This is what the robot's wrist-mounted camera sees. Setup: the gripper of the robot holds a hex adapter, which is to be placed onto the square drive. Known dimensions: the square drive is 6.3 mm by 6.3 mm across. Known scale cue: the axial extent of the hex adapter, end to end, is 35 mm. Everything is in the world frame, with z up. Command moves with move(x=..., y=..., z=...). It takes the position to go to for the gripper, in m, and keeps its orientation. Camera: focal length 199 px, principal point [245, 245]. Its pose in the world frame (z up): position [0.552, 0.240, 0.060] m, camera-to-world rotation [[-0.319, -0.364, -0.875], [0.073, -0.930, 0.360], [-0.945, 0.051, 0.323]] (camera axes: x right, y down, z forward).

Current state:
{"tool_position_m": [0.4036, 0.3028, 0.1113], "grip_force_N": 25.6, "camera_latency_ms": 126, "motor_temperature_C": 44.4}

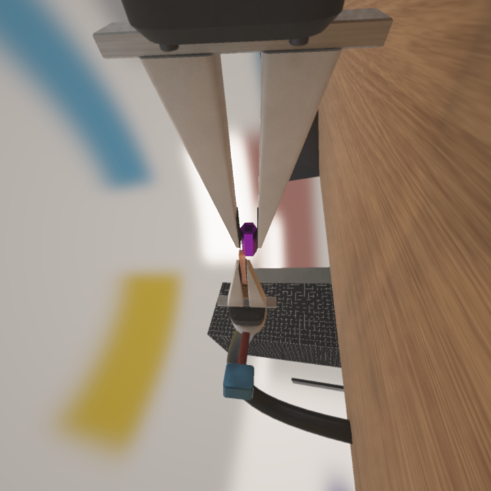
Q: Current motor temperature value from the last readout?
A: 44.4 C
